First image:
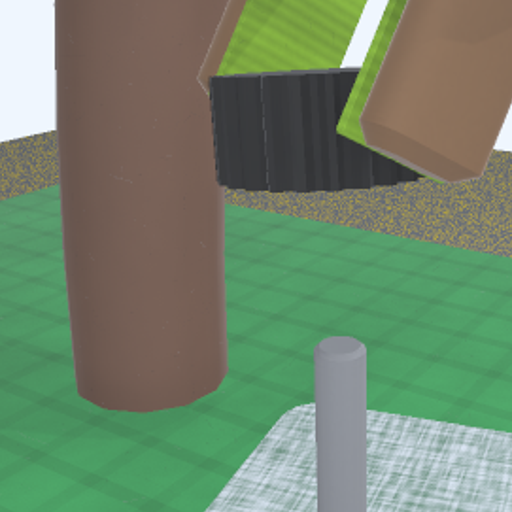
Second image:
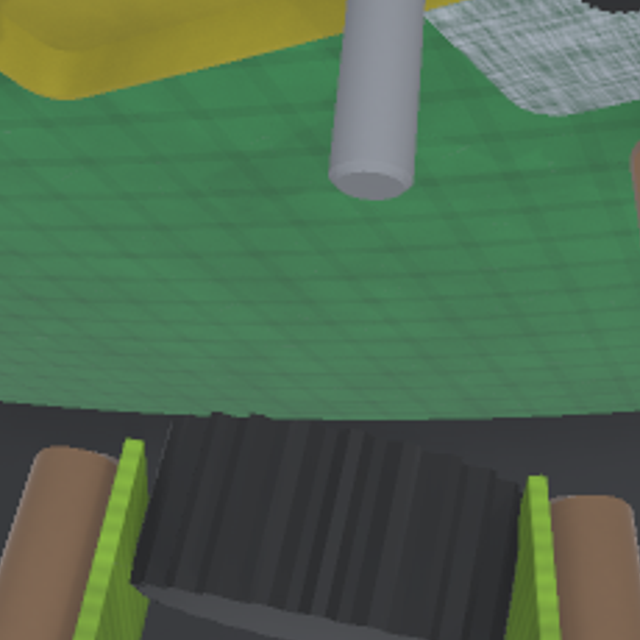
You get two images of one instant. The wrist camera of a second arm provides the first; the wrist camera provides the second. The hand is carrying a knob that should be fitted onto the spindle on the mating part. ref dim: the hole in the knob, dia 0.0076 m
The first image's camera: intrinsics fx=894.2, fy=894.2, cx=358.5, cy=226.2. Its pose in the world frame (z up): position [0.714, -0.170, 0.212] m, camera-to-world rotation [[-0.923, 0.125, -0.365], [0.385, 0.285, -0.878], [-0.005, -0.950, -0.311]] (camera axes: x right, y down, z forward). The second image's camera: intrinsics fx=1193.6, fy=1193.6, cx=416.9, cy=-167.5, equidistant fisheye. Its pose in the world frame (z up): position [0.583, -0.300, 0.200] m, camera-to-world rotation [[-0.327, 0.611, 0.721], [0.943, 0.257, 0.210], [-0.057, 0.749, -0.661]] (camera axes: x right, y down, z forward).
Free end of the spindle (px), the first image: [339, 344]
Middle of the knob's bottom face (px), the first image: [327, 175]
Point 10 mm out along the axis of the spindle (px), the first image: [339, 277]
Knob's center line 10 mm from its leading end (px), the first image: [322, 97]
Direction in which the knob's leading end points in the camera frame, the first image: [0.05, 0.98, 0.19]
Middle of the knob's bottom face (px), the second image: [346, 472]
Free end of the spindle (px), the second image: [370, 186]
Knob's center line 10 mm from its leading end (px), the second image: [319, 592]
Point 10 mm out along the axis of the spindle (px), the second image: [360, 296]
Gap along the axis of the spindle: 25 mm
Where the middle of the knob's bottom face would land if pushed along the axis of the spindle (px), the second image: [369, 194]
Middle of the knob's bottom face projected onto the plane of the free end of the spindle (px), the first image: [330, 348]
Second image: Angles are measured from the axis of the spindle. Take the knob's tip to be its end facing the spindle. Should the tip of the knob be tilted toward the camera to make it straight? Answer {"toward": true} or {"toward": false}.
{"toward": true}
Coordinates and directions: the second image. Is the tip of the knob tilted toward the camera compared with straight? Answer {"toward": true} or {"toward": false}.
{"toward": false}
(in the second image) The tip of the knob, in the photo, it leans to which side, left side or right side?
right
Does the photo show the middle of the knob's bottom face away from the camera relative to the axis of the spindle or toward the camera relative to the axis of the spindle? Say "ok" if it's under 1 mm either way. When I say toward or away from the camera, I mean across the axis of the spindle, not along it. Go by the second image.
Away
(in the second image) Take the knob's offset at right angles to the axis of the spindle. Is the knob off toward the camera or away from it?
away
